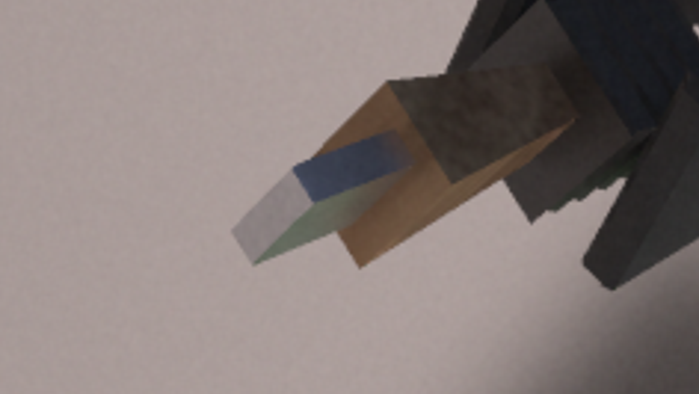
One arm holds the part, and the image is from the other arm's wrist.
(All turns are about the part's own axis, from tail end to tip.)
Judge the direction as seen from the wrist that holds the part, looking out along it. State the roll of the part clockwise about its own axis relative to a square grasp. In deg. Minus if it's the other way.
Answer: -15
